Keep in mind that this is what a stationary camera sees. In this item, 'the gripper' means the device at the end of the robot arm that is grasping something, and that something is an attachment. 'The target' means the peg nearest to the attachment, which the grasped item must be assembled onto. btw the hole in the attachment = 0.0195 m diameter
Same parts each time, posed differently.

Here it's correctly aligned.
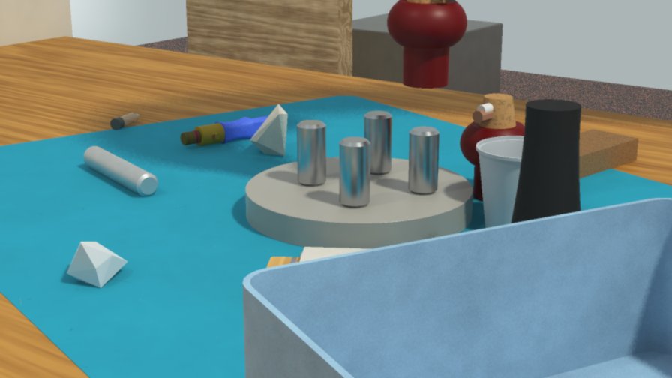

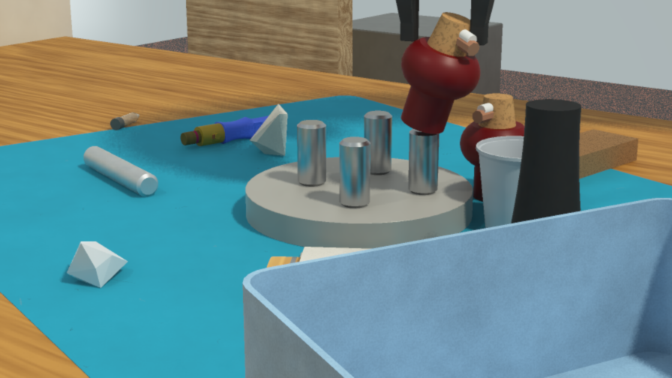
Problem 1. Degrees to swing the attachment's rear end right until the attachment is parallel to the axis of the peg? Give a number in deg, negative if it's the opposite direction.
-16
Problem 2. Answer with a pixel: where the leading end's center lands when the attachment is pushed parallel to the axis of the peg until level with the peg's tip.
(422, 130)
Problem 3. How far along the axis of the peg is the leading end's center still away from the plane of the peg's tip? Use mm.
4.3 mm

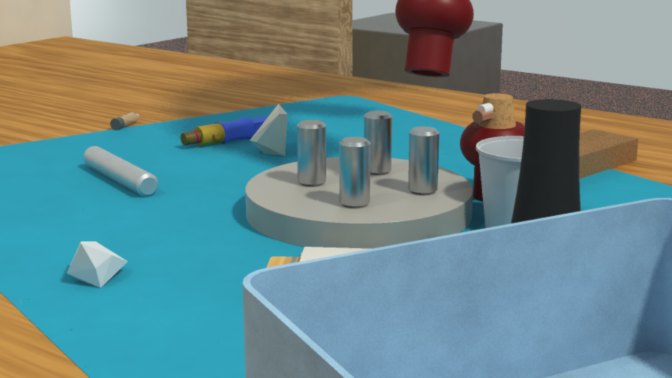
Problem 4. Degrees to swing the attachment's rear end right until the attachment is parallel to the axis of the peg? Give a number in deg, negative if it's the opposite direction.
-6
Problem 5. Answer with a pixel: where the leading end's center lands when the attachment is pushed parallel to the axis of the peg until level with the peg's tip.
(425, 127)
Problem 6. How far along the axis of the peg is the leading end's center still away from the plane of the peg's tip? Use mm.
34.6 mm

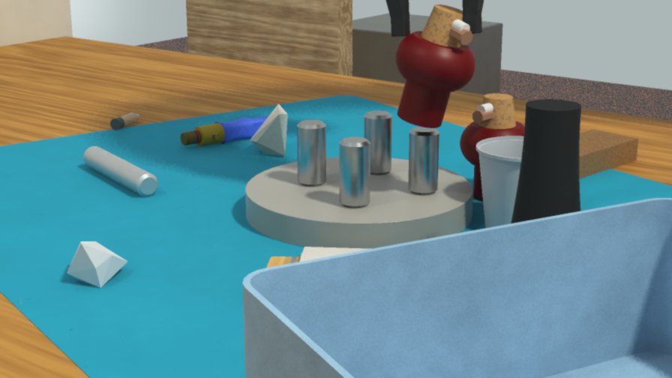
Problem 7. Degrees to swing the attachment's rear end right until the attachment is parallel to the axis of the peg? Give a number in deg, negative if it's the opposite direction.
-14
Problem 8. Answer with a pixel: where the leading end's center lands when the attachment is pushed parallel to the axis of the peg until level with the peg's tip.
(418, 133)
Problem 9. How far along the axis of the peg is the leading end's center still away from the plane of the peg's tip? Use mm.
8.6 mm

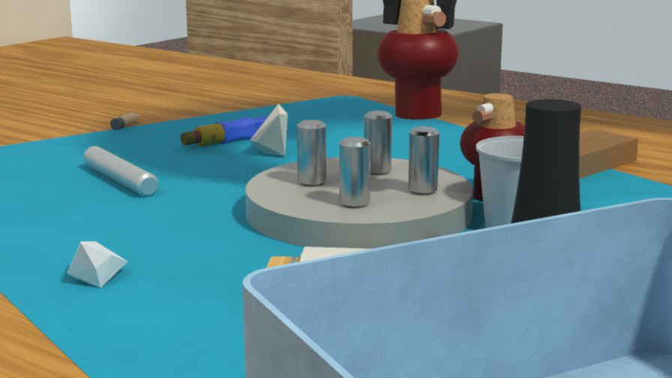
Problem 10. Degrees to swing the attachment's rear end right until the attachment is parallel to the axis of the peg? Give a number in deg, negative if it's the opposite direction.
2
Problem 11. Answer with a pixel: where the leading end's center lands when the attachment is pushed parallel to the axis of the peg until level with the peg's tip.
(417, 134)
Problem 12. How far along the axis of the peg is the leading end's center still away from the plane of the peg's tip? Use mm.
12.0 mm

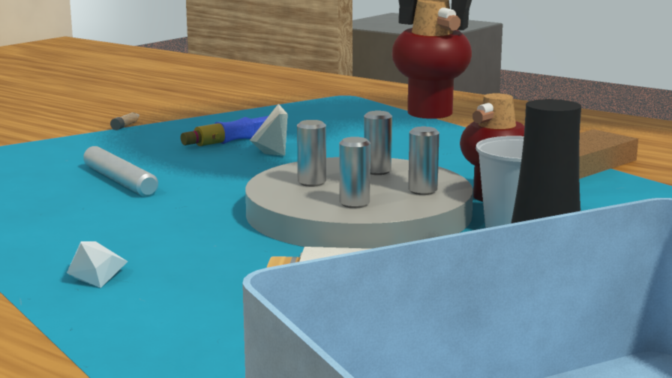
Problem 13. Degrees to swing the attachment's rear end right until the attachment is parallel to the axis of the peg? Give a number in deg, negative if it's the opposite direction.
0
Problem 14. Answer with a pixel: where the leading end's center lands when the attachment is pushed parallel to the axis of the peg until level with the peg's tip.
(429, 128)
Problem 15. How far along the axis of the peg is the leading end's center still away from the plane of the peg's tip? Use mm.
10.2 mm

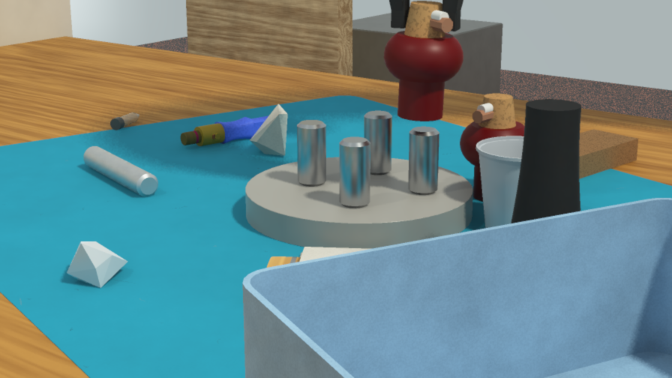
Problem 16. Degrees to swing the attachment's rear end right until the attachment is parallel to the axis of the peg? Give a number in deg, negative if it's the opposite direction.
-2
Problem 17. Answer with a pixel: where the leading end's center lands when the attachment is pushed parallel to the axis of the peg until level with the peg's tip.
(419, 129)
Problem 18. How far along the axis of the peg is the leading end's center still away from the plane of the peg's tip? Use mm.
8.3 mm

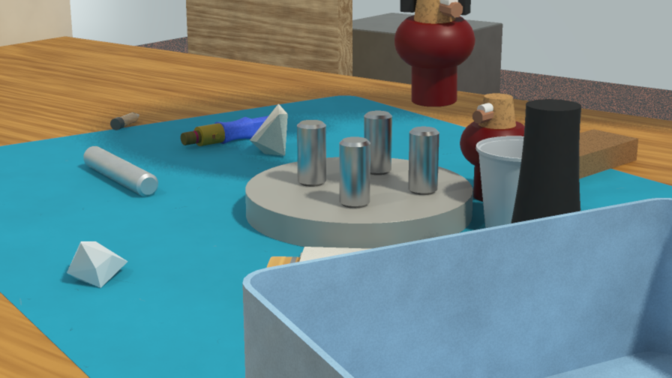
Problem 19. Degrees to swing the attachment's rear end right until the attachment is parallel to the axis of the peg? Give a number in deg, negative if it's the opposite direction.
1
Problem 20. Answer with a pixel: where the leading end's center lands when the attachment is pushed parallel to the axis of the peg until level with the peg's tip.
(433, 130)
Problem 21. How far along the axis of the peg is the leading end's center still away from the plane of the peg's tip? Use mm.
18.7 mm
